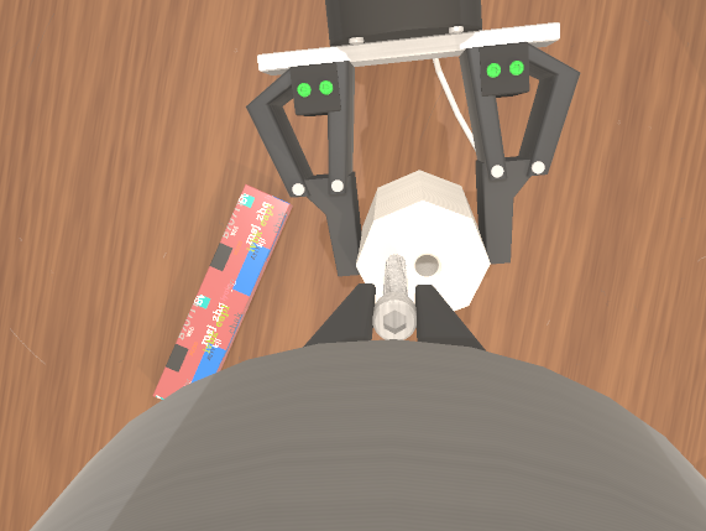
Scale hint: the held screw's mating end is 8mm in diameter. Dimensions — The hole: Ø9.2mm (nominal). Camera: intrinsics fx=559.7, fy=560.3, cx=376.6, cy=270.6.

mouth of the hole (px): (426, 267)
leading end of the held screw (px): (395, 264)
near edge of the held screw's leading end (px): (395, 254)
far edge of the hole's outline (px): (427, 277)
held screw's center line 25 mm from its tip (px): (395, 285)
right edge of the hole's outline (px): (438, 266)
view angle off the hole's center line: 25.2°
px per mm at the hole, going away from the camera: 2.4
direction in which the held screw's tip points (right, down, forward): [0.04, -0.29, 0.96]
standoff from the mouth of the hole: 3 mm
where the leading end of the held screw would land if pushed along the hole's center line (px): (395, 260)
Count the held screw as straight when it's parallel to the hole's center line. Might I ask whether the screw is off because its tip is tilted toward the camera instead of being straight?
No
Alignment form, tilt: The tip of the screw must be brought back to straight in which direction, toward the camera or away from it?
The tip must be brought back 8.5° toward the camera.
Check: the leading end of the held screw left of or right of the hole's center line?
left
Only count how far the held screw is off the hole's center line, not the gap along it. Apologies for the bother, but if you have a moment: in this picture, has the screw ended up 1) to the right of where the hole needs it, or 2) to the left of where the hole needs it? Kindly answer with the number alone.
2
